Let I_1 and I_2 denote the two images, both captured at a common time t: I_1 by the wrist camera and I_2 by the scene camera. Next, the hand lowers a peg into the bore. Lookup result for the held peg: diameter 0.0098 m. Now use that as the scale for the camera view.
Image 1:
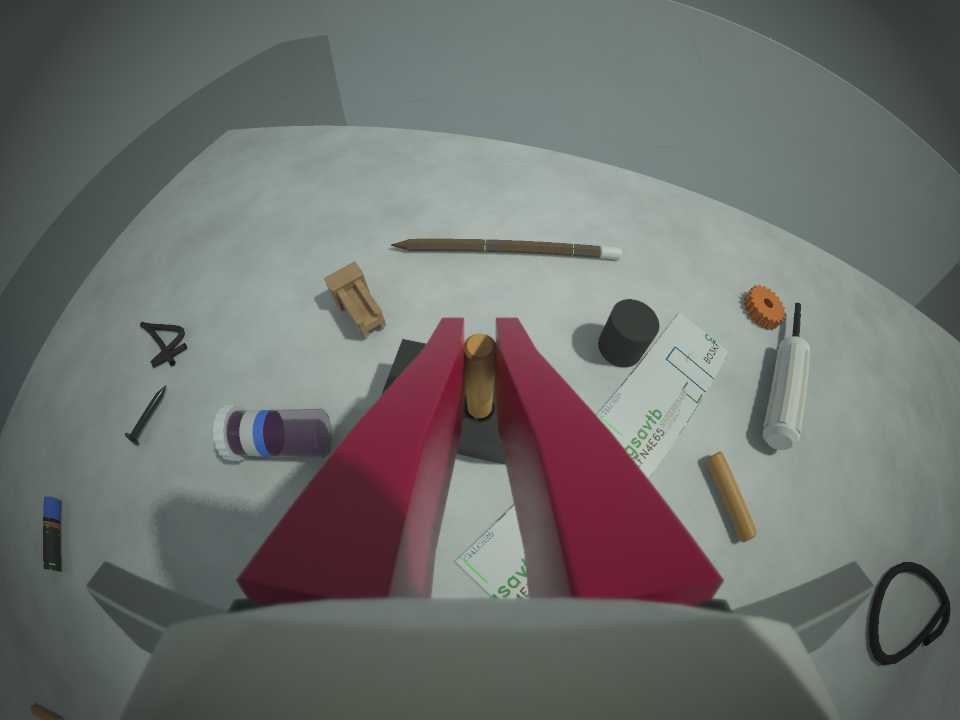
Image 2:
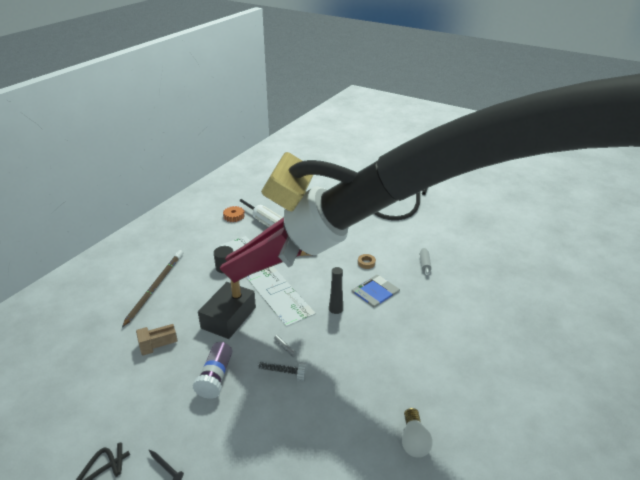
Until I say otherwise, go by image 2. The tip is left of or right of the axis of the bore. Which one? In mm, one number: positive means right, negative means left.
-0.1
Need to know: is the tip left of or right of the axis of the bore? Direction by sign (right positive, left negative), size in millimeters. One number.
-0.1
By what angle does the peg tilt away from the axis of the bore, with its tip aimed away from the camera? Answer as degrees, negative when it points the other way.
0
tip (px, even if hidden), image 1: (479, 407)
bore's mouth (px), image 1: (479, 408)
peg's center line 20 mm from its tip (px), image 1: (479, 386)
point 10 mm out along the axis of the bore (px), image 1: (479, 398)
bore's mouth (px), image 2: (236, 295)
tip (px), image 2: (236, 295)
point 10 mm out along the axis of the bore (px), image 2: (235, 288)
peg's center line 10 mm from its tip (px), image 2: (235, 288)
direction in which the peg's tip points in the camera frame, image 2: [0.00, 0.81, 0.58]
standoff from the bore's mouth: 0.2 mm
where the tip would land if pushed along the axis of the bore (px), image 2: (236, 295)
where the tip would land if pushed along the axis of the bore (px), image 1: (479, 407)
